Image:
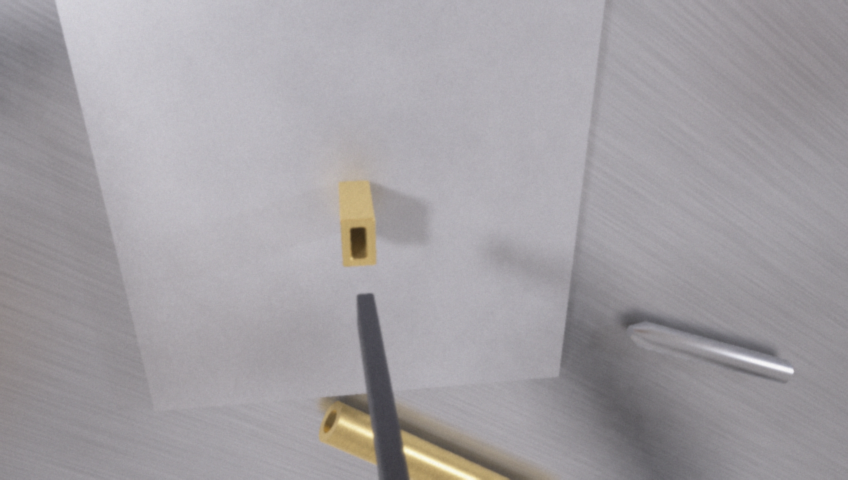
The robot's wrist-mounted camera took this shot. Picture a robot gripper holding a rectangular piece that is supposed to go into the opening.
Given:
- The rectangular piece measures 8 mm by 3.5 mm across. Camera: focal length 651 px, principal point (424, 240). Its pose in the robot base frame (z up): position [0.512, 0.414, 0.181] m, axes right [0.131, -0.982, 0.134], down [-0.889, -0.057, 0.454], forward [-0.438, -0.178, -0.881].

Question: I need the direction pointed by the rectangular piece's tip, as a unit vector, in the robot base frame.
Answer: [0.00, 0.04, -1.00]
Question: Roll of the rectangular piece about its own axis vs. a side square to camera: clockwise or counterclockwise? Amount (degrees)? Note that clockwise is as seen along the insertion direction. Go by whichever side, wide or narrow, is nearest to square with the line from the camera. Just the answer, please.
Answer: 7° clockwise
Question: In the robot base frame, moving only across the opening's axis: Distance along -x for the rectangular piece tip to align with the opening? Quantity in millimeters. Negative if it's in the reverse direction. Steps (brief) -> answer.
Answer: Move right ≈ 0.0 mm, along [0.17, -0.98, 0.00]
Move to the far side ≈ 0.1 mm, along [-0.98, -0.17, 0.00]
x: 0.0 × 0.17 + 0.1 × -0.98 = -0.1 mm
=> +0.1
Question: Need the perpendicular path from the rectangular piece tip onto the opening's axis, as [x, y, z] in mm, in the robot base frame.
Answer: [-0.1, 0.0, 0.0]
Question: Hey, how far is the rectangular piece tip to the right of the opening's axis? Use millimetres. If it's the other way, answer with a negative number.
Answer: 0.0
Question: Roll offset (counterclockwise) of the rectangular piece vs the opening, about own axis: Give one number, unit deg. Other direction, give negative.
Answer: -1
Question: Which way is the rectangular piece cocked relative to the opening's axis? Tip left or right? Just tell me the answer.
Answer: left
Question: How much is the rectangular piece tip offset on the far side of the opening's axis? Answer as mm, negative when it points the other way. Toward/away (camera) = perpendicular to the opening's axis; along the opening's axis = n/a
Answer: -0.1
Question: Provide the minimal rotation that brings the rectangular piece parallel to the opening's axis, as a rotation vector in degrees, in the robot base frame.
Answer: [-2, 0, 0]
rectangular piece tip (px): (365, 309)
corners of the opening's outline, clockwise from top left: (349, 228), (366, 227), (367, 258), (351, 259)
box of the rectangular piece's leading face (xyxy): [356, 291, 374, 327]
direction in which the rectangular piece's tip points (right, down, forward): [-0.17, -0.46, 0.87]
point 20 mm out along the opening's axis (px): (363, 287)
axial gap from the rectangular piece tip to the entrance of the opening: 28.6 mm
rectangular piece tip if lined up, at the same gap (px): (365, 310)
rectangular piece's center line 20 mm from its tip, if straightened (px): (371, 374)
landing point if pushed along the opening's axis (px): (358, 243)
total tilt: 2°
